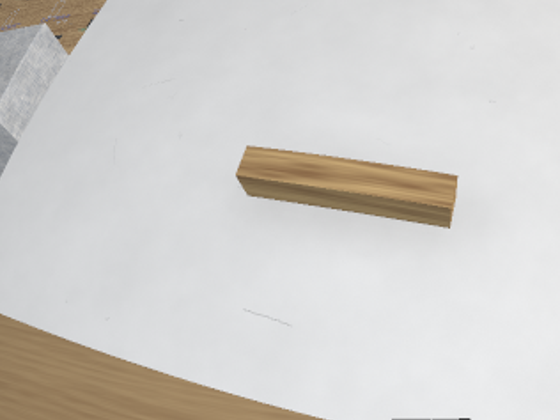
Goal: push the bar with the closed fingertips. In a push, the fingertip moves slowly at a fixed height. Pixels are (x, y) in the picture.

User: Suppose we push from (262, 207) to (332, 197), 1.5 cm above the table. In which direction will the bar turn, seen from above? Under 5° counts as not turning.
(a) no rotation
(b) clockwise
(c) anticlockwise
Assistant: a
